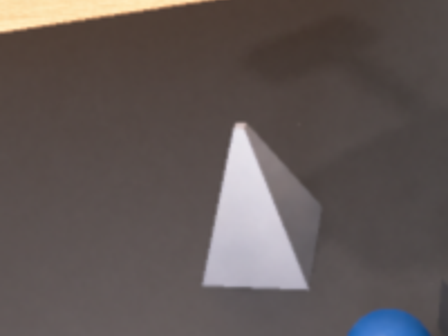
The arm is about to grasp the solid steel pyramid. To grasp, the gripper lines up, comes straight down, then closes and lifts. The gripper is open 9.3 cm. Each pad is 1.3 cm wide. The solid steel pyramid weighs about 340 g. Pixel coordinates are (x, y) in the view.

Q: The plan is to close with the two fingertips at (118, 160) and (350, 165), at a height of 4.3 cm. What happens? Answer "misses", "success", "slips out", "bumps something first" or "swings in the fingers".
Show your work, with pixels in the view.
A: Way in: clear.
The fingers overlap it by 2.3 cm from their tips.
Width at the pads: 1.6 cm
Once gripped, the pads press on it about 15° from head-on.
Weight: about 340 g
Center of mass: (259, 215), 0.4 cm horizontally from the middle of where it's gripped
The pads can hold that.
Answer: success
